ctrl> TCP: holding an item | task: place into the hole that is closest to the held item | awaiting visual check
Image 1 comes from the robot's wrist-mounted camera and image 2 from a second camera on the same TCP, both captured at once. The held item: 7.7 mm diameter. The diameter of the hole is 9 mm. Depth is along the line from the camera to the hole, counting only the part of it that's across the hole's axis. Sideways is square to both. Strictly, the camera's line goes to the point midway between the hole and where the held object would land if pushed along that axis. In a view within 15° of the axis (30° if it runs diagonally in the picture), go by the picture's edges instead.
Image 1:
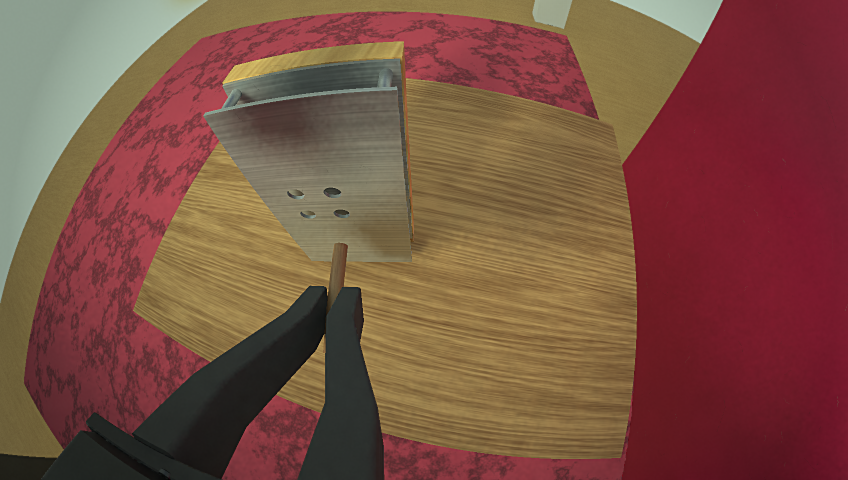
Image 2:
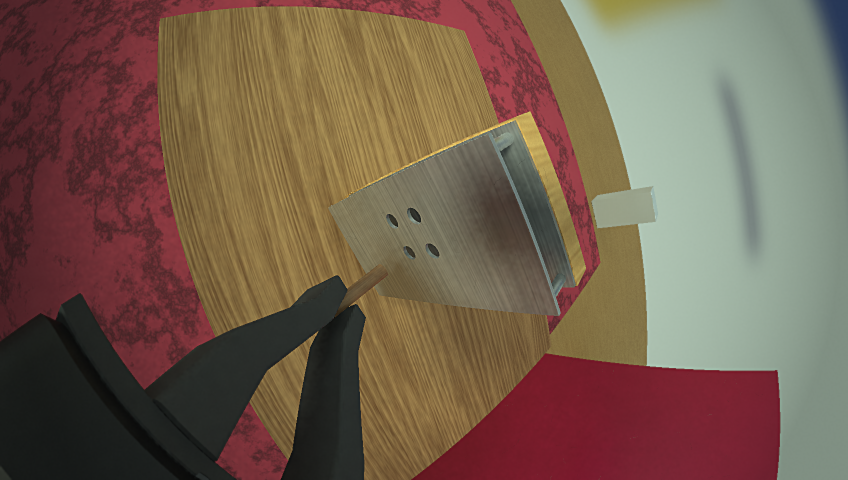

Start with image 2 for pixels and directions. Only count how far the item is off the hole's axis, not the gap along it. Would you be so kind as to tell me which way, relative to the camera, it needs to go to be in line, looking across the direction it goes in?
Toward the camera
